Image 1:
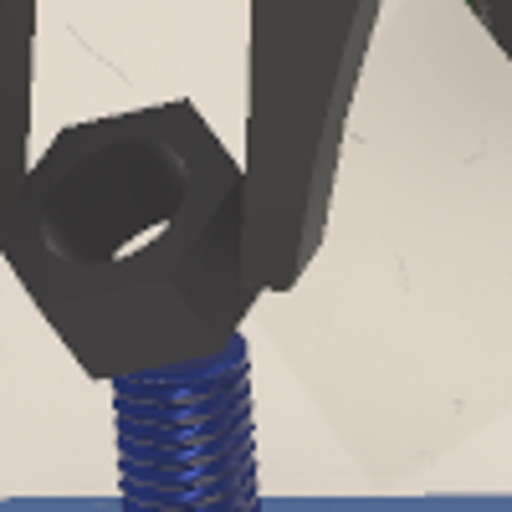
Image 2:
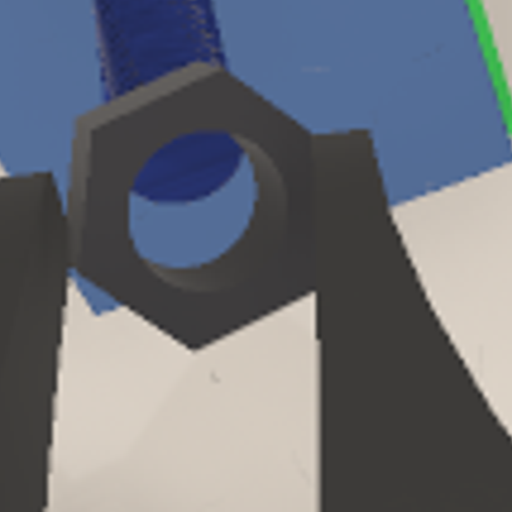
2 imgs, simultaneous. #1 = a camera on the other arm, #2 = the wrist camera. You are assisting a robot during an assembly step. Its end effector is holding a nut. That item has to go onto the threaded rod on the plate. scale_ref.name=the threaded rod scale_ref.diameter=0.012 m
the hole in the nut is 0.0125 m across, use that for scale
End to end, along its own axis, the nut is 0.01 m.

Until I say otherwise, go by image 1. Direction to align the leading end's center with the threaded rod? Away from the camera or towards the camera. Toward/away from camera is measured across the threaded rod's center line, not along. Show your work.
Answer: Image 1: leading end at (167, 277), threaded rod at (178, 345)
Image 2: leading end at (182, 193), threaded rod at (178, 156)
Let g be the gap along the axis, d the offset away from image 1's camera, and s the offset to the right in image 1
s ≈ -0.5 mm
In image 1 it looks 5.7 mm out along the axis: 0.91 g + 0.41 d = 5.7
In image 2 it looks 3.1 mm out along the axis: 0.63 g + 0.71 d + 0.32 s = 3.1
Solving: g = 7.0 mm, d = -1.6 mm
So: Away
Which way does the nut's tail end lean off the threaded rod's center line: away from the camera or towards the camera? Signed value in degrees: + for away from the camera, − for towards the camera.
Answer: -25
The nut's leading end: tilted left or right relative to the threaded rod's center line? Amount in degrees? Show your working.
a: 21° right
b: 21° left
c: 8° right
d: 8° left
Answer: Leading end at (167, 277)
10 mm back along its center line: (115, 202)
If it were straight, that would be at (158, 164)
The difference has a component of 45.9 px left
At about 12.66 px/mm, that's 45.9 / 12.66 = 3.6 mm
Its tail end leans asin(3.6 / 10) = 21° that way, so its leading end points right
So: a
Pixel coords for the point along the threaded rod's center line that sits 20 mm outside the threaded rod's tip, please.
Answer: (161, 122)
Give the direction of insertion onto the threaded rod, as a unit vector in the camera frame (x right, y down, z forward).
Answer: [0.00, 0.93, 0.38]
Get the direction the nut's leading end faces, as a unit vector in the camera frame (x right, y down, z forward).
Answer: [0.27, 0.61, 0.74]
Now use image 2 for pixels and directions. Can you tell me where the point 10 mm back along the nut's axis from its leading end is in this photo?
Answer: (208, 211)
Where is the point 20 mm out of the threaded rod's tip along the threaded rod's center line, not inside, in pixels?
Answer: (207, 317)
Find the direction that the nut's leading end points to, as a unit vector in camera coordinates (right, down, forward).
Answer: [-0.25, -0.10, 0.96]
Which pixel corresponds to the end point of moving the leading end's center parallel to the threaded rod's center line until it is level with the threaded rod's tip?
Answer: (173, 141)
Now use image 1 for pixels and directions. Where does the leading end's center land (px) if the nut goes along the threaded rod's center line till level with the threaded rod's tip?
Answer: (173, 354)
